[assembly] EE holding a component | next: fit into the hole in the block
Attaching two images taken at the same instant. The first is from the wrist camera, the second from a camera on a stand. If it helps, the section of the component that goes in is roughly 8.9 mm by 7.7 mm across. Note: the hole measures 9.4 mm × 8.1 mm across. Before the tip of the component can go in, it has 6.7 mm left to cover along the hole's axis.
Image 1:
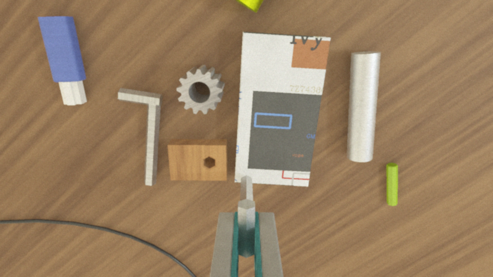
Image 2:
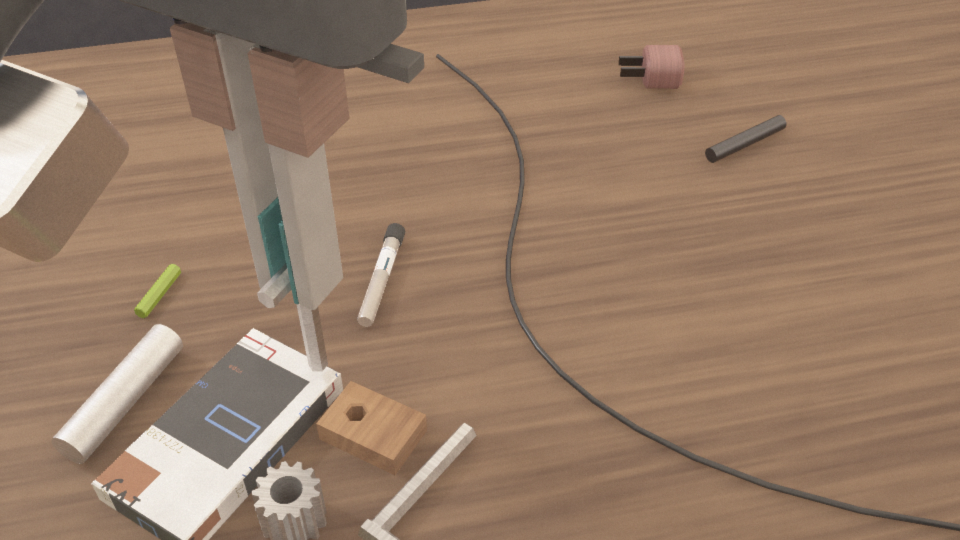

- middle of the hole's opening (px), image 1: [209, 163]
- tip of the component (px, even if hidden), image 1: [246, 180]
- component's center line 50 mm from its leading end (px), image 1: [246, 225]
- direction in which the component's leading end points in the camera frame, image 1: [0.00, -0.35, 0.94]
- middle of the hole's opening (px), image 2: [355, 412]
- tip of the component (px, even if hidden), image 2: [318, 365]
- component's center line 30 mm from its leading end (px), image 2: [310, 321]
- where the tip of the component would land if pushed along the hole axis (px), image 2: [320, 375]
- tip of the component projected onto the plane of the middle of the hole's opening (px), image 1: [246, 175]
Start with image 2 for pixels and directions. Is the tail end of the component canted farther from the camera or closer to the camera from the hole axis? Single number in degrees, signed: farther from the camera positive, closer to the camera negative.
0
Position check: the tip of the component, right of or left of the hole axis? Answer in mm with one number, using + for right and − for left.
-13
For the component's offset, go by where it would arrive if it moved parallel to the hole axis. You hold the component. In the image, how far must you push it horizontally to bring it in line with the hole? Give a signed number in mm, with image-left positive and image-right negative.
-13 mm
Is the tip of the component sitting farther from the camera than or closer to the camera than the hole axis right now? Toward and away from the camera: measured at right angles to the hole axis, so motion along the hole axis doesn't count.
farther
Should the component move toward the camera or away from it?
toward
